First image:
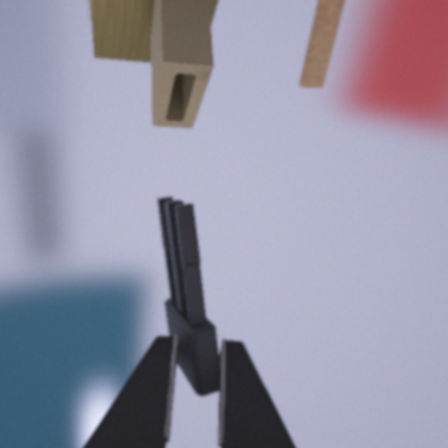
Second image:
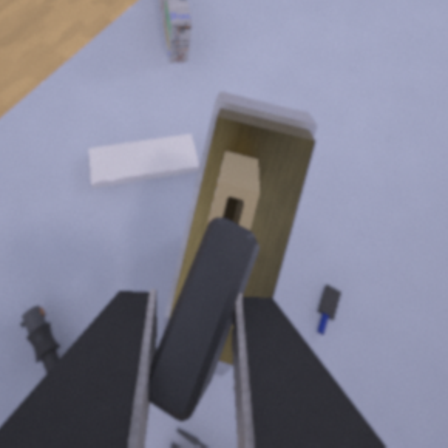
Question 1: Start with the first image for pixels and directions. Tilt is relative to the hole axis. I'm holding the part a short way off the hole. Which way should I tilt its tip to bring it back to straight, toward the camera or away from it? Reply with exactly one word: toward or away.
away
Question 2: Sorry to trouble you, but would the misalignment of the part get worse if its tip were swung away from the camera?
No
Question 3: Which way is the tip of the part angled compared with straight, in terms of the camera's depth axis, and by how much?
Toward the camera, 30°
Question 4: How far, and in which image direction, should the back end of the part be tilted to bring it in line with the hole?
5° to the left
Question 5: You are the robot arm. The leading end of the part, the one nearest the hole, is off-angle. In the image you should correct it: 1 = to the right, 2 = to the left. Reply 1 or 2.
1
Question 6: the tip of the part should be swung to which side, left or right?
right
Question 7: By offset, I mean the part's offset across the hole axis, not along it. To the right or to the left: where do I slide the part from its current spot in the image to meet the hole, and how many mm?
To the right, 2 mm
